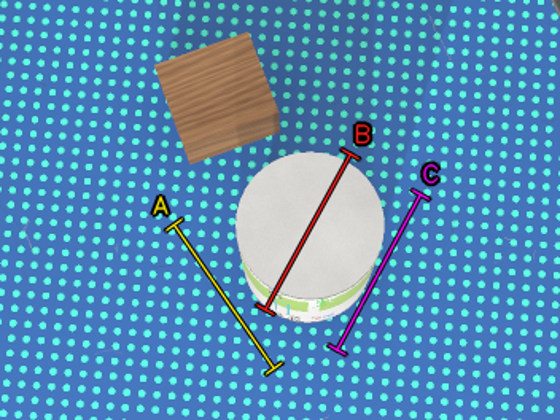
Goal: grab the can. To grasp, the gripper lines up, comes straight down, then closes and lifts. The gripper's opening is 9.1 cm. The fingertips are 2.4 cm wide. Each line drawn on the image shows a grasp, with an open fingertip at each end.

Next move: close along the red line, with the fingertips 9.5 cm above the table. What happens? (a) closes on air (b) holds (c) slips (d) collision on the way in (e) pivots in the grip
b
